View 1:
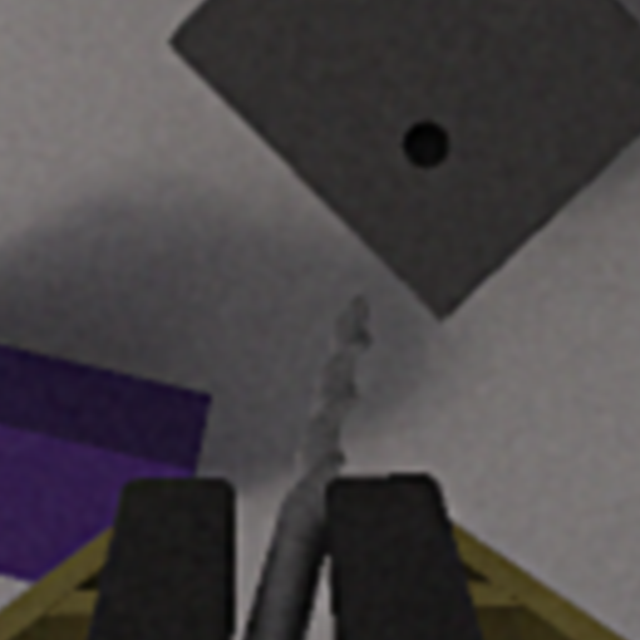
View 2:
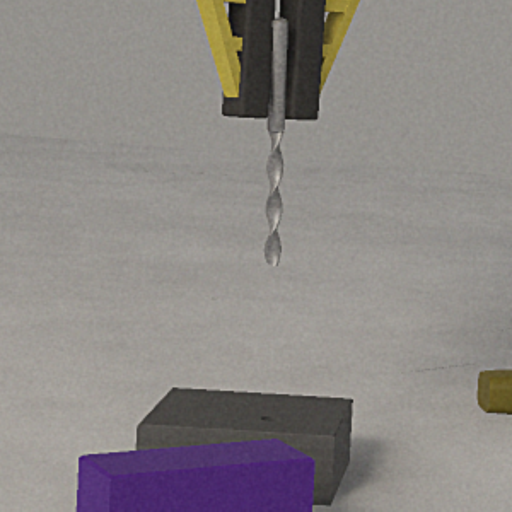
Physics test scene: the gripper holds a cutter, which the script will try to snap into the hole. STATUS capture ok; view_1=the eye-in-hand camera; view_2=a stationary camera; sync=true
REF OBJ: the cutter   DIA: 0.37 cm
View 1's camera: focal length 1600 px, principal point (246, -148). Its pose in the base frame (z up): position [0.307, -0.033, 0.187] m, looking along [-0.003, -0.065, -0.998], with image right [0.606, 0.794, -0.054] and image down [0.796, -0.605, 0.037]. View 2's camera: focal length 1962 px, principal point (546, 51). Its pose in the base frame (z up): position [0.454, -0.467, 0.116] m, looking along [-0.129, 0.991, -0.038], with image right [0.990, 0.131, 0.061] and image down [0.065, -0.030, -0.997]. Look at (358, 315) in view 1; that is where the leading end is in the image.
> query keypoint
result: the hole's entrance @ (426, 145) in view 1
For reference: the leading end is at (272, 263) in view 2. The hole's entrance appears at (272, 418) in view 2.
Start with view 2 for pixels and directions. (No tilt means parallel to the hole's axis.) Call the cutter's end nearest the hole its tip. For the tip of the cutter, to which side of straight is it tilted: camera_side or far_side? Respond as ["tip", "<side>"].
["tip", "far_side"]
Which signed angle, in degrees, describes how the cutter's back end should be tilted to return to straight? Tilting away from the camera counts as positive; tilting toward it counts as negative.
+10°
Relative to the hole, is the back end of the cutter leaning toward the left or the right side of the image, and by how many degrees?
Toward the left side, 2 degrees
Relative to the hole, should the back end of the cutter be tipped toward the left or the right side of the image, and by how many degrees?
Toward the right side, 2 degrees
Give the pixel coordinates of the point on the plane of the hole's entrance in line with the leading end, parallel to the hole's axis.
(262, 429)
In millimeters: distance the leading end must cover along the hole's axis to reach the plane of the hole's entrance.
35.9 mm
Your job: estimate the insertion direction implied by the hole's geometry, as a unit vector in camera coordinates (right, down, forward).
[-0.06, 1.00, 0.04]
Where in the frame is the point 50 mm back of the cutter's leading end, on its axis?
(278, 36)
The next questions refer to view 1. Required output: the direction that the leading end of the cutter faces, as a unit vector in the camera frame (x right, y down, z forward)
[0.18, -0.16, 0.97]
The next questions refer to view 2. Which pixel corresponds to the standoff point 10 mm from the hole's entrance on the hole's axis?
(275, 373)
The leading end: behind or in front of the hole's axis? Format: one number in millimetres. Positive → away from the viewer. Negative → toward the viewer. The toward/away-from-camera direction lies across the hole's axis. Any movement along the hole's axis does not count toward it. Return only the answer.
-10.2
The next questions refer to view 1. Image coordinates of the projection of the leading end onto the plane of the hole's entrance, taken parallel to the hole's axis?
(353, 207)
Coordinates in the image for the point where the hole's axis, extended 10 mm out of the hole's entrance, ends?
(432, 166)
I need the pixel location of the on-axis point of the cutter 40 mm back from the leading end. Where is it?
(283, 604)
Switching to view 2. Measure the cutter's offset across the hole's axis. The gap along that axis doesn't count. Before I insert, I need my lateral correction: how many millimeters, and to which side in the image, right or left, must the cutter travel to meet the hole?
2.0 mm, right
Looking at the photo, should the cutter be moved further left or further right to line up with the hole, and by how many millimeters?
Further right, 2.0 mm
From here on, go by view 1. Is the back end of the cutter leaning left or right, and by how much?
Left, 7°
